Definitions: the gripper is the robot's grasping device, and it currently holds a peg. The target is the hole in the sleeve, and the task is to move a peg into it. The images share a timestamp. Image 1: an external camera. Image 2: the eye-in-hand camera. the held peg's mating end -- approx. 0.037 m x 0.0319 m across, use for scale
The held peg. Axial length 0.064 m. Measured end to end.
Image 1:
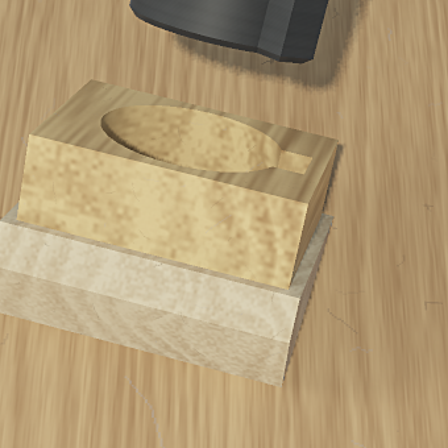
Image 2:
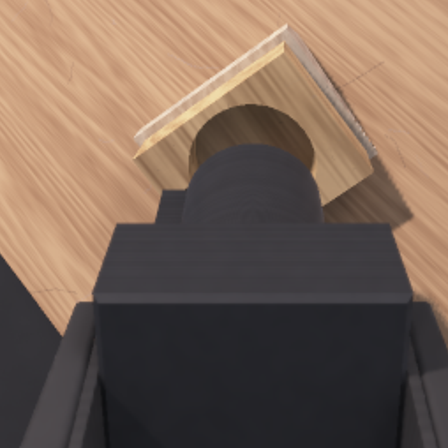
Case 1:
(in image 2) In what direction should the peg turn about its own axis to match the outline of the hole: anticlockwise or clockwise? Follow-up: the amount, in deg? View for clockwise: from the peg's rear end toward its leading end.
37° anticlockwise
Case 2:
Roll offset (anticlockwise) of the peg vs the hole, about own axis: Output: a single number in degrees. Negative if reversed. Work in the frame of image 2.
-37
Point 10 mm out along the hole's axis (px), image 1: (201, 85)
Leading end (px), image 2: (252, 202)
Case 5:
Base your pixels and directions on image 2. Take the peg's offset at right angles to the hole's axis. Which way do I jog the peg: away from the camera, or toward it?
toward
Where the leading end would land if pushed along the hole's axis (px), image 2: (256, 172)
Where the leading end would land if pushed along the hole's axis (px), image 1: (194, 134)
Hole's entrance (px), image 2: (252, 166)
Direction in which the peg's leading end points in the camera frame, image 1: [-0.23, 0.92, 0.30]
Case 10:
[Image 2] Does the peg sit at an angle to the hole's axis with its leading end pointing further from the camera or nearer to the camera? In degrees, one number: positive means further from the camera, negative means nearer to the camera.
-6
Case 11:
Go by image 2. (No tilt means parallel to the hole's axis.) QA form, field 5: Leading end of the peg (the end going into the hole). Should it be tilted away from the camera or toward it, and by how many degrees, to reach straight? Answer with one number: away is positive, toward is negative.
6°
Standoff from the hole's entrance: 19.5 mm
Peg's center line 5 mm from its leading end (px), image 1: (220, 5)
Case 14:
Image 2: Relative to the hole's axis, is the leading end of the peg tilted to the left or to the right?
Left
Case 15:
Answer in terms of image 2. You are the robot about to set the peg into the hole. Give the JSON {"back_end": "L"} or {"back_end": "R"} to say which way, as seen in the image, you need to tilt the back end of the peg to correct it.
{"back_end": "L"}
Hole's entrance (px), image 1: (191, 137)
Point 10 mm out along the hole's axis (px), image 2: (250, 180)
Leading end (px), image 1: (214, 32)
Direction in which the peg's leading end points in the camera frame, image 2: [0.00, -0.31, 0.95]
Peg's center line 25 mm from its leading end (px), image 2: (252, 266)
